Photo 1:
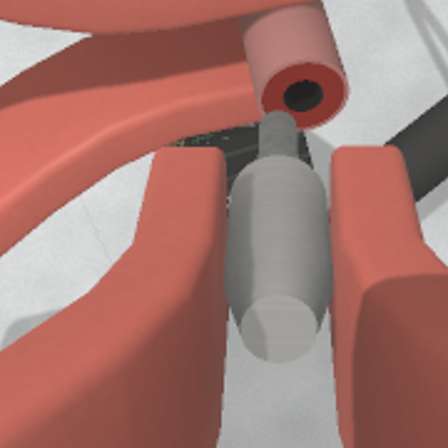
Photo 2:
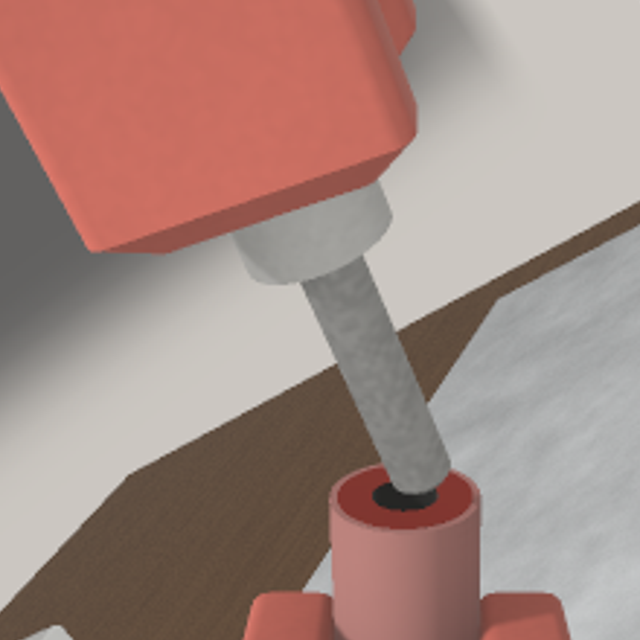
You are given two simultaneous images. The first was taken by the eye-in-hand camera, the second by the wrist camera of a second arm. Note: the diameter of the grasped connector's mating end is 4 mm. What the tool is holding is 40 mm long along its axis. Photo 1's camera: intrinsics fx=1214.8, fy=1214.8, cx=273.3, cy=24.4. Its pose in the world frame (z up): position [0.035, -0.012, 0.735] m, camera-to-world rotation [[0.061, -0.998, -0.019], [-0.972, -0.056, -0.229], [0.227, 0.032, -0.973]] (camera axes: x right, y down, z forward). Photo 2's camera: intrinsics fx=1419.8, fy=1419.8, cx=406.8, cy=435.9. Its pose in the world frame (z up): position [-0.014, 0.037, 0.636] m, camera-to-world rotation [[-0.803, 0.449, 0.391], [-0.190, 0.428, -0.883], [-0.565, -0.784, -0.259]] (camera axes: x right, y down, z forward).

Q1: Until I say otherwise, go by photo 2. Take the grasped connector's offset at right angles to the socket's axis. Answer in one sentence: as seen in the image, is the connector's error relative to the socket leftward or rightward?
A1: Its error is rightward.
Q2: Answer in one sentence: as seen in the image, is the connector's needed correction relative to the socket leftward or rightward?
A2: Its needed correction is leftward.
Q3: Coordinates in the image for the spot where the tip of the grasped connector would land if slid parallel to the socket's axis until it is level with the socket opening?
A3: (425, 519)
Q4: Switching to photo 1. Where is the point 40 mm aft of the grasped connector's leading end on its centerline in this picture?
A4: (278, 328)
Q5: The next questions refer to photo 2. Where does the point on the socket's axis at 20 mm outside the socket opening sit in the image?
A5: (401, 205)
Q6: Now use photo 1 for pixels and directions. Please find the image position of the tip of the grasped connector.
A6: (278, 125)
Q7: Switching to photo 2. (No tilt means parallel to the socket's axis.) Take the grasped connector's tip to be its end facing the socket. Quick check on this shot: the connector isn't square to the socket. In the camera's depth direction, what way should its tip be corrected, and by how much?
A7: Toward the camera, 9°
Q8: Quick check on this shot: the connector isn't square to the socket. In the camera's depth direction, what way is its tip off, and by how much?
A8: Away from the camera, 9°
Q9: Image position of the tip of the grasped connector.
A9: (424, 479)
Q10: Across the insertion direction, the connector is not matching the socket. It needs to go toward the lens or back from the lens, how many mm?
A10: Back from the lens, 3.2 mm.
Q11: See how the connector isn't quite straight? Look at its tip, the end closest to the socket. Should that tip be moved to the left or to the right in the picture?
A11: Left
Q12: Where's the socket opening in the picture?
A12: (405, 495)
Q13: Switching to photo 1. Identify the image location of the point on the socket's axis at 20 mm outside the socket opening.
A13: (339, 230)
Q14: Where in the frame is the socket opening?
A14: (303, 95)
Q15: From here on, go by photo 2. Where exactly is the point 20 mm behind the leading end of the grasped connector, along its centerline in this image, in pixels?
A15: (305, 211)
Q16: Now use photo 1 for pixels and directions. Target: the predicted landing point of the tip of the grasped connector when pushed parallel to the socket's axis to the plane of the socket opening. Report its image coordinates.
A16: (273, 108)
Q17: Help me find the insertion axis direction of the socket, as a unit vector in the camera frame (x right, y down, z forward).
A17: [-0.15, -0.59, 0.79]
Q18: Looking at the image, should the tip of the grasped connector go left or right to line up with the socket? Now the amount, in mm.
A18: Right, 3.4 mm
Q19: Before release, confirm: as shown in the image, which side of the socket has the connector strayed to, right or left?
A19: Left
